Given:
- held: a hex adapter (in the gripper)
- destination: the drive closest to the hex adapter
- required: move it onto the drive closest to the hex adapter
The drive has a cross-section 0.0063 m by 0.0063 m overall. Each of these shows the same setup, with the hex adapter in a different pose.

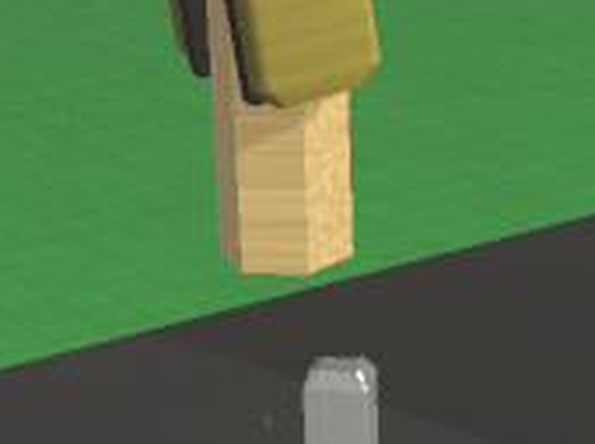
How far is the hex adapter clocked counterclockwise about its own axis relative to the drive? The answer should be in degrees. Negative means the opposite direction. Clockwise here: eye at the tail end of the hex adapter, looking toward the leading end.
-1

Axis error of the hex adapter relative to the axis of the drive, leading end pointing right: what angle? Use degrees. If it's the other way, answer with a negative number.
0

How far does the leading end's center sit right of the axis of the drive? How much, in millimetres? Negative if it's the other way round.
-5

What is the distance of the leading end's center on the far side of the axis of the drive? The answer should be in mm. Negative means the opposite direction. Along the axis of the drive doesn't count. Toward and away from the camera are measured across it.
1

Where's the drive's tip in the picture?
[339, 364]

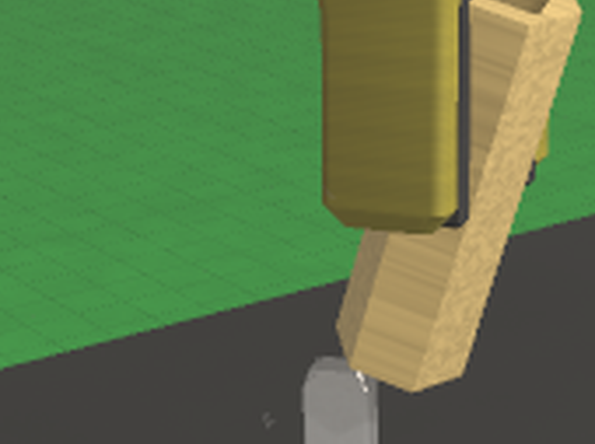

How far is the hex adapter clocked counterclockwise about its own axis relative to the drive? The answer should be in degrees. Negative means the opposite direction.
-9

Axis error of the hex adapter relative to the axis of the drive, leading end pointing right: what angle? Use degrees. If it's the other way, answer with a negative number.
-15

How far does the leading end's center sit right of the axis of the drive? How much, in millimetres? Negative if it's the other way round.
6

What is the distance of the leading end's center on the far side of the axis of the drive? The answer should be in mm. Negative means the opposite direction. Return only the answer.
-3

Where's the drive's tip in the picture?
[339, 364]
